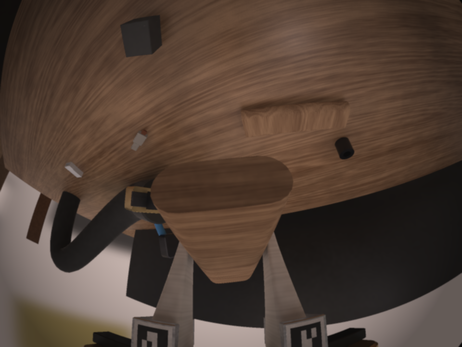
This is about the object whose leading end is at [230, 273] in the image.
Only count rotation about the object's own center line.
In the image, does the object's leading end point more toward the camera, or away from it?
away

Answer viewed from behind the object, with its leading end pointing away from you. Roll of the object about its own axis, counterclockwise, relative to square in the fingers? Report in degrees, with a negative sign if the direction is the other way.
+5
